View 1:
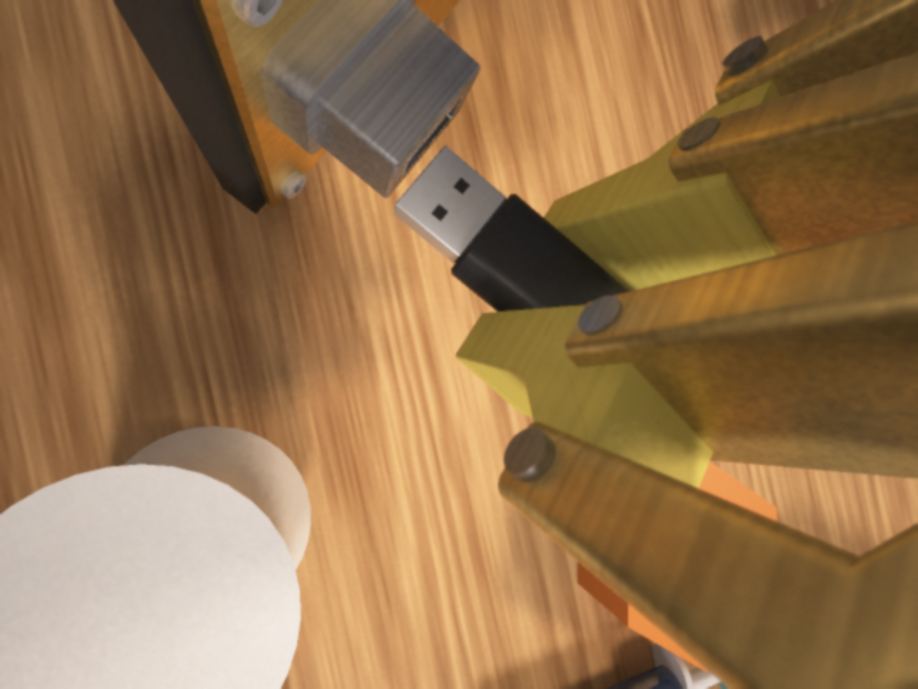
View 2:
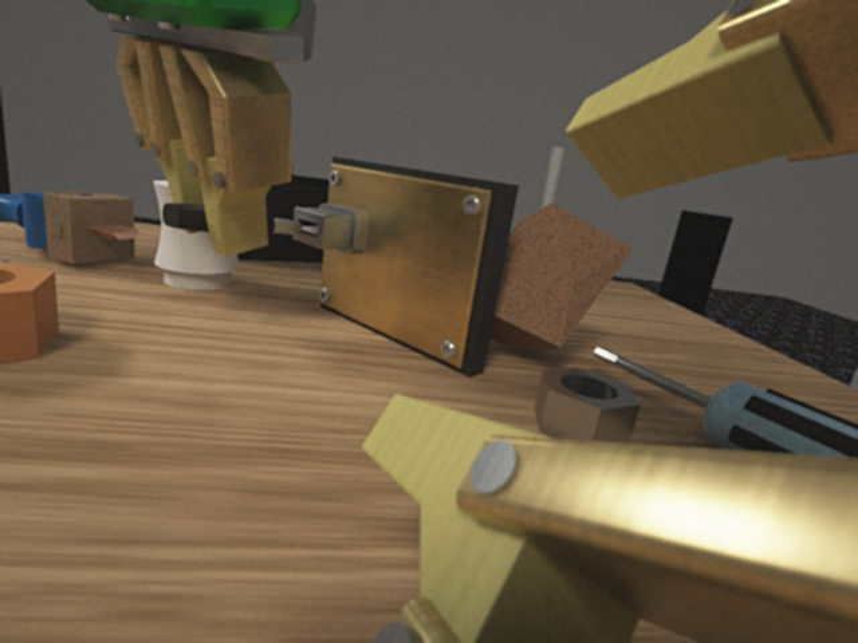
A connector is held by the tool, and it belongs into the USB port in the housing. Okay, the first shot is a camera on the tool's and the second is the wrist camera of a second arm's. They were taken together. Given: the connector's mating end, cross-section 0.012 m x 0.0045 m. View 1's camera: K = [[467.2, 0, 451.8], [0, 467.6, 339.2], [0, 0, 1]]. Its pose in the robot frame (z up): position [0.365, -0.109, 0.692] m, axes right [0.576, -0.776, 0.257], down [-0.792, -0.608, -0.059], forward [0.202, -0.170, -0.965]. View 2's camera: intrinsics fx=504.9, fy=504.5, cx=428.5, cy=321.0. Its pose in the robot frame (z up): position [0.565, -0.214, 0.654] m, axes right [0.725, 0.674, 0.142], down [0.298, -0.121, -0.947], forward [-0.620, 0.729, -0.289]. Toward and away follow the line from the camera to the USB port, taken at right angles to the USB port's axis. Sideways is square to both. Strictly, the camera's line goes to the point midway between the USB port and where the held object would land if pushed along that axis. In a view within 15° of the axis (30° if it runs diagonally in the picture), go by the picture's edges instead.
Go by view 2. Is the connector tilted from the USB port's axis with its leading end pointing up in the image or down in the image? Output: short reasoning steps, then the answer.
Leading end at (293, 227)
30 mm back along its center line: (216, 219)
If it were straight, that would be at (217, 225)
The difference has a component of 6.1 px up in the image
At about 2.97 px/mm, that's 6.1 / 2.97 = 2.1 mm
Its back end leans asin(2.1 / 30) = 4° that way, so its leading end points down in the image
So: down

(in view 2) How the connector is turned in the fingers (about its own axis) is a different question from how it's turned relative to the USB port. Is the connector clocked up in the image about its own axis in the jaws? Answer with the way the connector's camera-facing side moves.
yes

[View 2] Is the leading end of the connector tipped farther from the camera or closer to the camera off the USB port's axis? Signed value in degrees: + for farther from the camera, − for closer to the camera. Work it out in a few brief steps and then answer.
If it were straight, the connector would be seen about 57° from end-on
It's seen about 58° from end-on
Its back end leans 58 - 57 = 1° farther from the camera, so its leading end points closer to the camera
So: -1

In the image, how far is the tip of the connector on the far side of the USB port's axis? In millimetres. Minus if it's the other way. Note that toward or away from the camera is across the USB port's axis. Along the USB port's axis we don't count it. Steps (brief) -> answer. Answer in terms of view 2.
View 2: leading end at (293, 227), USB port at (307, 227)
View 1: leading end at (418, 179), USB port at (431, 137)
Let g be the gap along the axis, d the offset away from view 2's camera, and s the offset downward in view 2
s ≈ -0.2 mm
In view 2 it looks 5.4 mm out along the axis: 0.83 g + 0.56 d = 5.4
In view 1 it looks 5.9 mm across the axis (down is positive): 0.95 d + 0.32 s = 5.9
Solving: g = 2.3 mm, d = 6.3 mm
So: +6.3

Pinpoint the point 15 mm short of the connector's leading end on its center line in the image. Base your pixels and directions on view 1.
(495, 244)

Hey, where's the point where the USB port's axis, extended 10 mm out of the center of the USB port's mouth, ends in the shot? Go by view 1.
(483, 181)

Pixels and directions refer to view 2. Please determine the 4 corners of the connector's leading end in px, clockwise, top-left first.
(285, 219), (302, 223), (301, 235), (284, 230)

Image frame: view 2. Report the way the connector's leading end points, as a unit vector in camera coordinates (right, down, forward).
[0.68, -0.05, 0.73]

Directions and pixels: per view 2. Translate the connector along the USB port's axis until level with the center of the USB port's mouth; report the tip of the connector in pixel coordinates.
(298, 227)

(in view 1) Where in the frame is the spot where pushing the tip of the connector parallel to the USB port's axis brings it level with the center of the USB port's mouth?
(406, 169)

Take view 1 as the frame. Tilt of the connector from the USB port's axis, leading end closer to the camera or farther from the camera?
farther

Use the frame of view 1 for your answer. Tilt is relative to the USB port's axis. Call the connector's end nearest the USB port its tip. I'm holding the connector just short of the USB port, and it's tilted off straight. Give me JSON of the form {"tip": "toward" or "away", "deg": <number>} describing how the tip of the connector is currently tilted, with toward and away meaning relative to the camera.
{"tip": "away", "deg": 4}
